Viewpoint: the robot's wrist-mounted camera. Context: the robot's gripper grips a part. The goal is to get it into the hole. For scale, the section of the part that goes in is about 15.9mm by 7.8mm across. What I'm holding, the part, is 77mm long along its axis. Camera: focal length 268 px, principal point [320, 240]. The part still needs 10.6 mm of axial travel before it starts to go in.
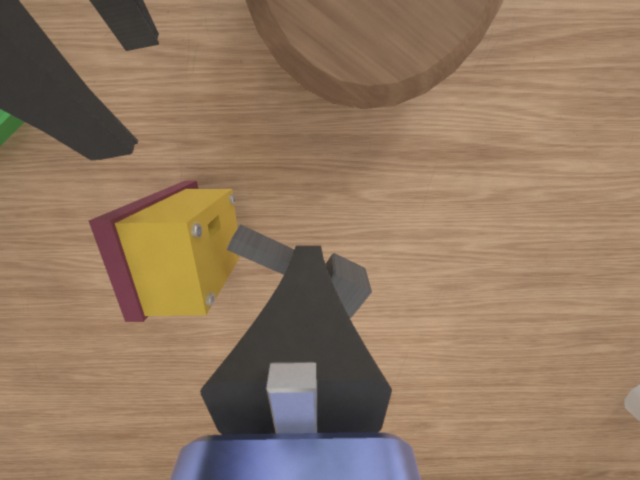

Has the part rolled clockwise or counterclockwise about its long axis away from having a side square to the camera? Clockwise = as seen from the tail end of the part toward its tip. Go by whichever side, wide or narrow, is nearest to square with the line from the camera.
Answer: Counterclockwise
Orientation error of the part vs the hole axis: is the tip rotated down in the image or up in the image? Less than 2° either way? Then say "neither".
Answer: Up
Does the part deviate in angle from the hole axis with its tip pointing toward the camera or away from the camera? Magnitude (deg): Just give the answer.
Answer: Toward, 13°
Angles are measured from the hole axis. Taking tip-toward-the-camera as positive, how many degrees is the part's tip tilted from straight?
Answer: 13 degrees
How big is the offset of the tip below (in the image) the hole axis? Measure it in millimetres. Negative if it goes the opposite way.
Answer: +5
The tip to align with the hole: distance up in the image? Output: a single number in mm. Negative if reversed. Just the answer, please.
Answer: +5
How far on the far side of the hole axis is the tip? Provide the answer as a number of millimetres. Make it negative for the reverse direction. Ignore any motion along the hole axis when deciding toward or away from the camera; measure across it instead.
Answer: -2
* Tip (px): [233, 236]
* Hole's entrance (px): [214, 226]
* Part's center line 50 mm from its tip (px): [318, 274]
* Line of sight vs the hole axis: 69°
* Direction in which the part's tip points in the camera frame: [-0.88, -0.43, -0.23]
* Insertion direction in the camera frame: [-1.00, 0.01, -0.01]
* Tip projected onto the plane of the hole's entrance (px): [213, 236]
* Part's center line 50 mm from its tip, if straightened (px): [330, 235]
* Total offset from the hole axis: 6 mm
